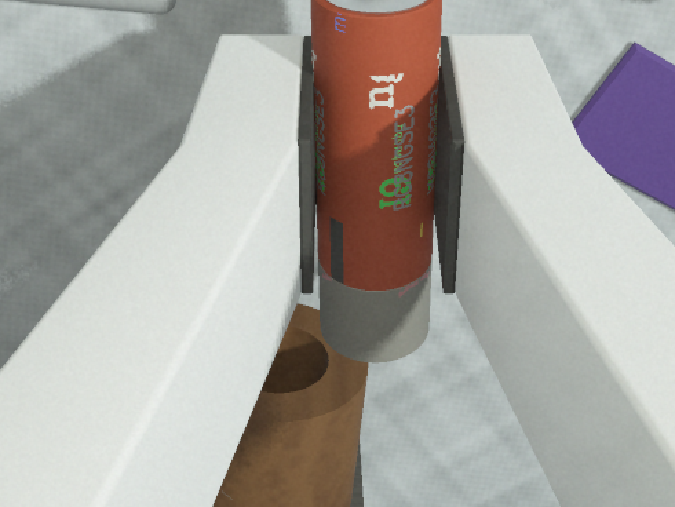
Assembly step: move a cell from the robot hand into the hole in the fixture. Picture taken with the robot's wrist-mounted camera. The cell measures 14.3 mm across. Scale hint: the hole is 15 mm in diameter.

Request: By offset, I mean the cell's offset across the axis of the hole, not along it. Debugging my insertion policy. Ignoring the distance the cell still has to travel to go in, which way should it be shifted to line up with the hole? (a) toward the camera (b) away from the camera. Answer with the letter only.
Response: b
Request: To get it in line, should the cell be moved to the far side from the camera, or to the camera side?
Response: To the far side from the camera, 6.3 mm.
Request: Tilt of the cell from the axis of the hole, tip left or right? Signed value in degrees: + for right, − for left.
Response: 5
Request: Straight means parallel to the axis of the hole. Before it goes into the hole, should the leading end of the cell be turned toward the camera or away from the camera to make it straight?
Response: toward
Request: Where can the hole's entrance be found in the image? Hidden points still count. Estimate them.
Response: x=275, y=357
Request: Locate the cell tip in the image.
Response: x=374, y=325
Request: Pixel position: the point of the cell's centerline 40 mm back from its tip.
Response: x=376, y=63
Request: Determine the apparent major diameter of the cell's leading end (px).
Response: 109 px
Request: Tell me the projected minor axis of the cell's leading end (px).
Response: 75 px
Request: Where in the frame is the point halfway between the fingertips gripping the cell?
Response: x=374, y=108
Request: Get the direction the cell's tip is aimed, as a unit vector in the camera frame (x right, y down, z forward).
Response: [0.01, 0.82, 0.57]
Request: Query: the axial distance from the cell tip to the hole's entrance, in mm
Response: 12.1 mm
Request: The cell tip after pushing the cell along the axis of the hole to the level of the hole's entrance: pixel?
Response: x=365, y=396
